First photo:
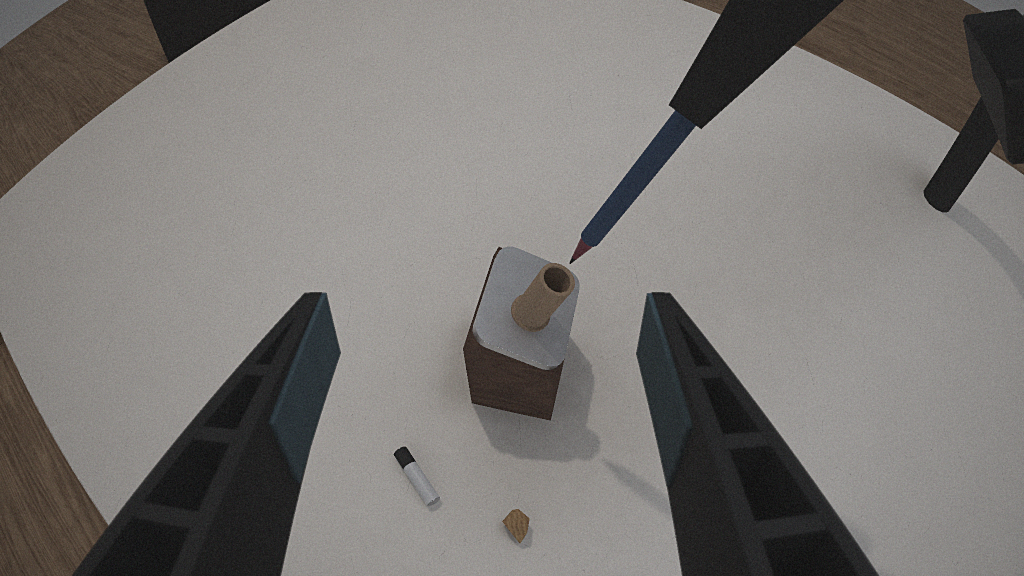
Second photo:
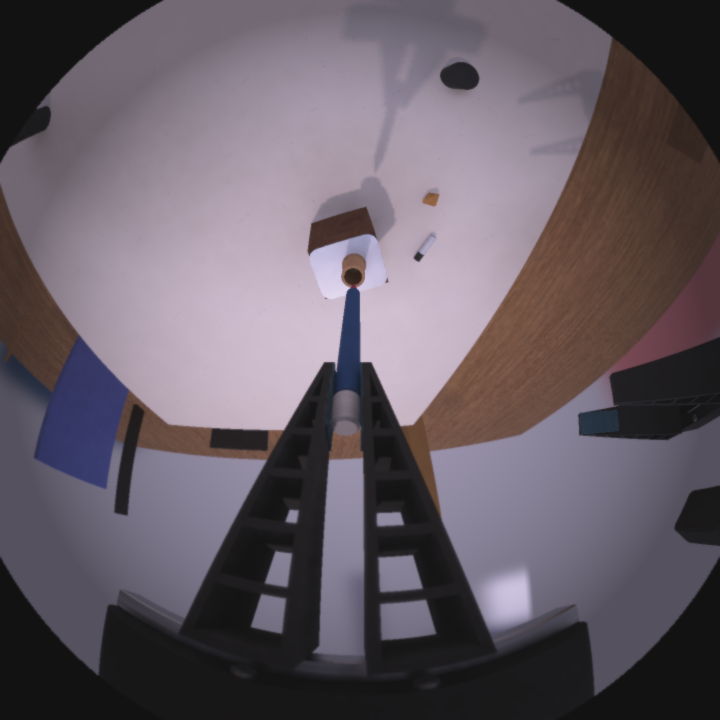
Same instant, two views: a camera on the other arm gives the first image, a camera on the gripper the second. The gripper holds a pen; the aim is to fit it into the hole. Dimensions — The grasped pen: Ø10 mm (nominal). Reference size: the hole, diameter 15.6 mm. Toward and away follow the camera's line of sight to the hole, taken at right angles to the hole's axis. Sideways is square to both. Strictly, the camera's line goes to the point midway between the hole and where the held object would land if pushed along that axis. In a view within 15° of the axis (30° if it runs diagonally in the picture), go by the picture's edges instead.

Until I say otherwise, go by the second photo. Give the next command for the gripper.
It's lined up and straight, so push it straight in.
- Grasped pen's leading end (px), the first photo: [570, 263]
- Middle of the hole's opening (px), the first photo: [557, 279]
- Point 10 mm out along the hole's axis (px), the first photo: [565, 270]
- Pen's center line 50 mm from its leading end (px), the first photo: [615, 206]
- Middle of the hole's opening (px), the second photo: [353, 276]
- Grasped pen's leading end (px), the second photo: [353, 283]
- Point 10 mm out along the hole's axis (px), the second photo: [352, 280]
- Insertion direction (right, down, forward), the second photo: [0.00, -0.58, 0.81]
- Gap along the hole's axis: 0.0182 m
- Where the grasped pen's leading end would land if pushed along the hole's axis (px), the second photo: [354, 277]
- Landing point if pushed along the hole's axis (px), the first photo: [556, 280]
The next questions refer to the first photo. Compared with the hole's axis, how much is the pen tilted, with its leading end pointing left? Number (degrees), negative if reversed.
0.1
